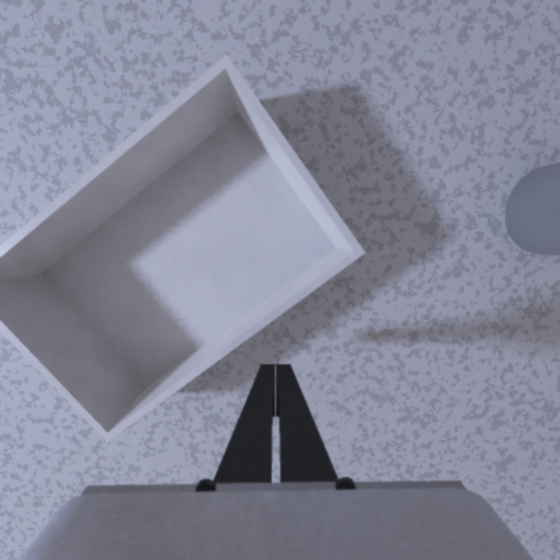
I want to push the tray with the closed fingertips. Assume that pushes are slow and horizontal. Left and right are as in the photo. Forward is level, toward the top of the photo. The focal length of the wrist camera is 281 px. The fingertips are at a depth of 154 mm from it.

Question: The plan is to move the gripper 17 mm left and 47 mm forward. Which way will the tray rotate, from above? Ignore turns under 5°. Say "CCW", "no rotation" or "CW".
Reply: CCW

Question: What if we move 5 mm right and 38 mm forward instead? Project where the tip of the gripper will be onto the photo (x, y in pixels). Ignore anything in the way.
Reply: (285, 302)

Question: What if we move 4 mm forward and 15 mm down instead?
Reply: (275, 353)

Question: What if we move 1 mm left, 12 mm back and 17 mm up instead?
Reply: (274, 410)
